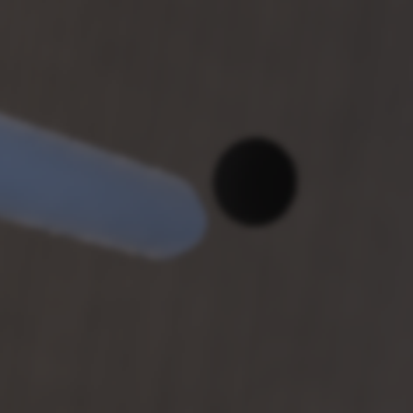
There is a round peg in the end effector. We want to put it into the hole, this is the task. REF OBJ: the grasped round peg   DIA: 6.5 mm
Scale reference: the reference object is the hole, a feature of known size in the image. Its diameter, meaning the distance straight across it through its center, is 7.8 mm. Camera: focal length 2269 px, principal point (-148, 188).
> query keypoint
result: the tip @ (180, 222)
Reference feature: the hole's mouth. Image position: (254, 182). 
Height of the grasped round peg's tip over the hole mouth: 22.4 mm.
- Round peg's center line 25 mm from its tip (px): (34, 177)
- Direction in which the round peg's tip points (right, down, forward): [0.52, 0.13, 0.85]
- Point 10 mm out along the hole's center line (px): (209, 177)
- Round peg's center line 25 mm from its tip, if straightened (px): (31, 214)
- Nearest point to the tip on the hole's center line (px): (146, 171)
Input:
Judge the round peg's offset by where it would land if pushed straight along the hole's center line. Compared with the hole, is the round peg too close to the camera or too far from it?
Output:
Too close
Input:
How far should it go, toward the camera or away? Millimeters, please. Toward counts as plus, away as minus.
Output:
-3 mm
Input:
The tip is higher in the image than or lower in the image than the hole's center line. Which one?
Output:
Lower
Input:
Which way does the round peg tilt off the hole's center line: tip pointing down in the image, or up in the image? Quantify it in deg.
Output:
Down, 5.7°
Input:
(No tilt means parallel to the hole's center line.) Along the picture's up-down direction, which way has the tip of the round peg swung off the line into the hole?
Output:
Downward
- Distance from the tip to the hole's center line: 5 mm
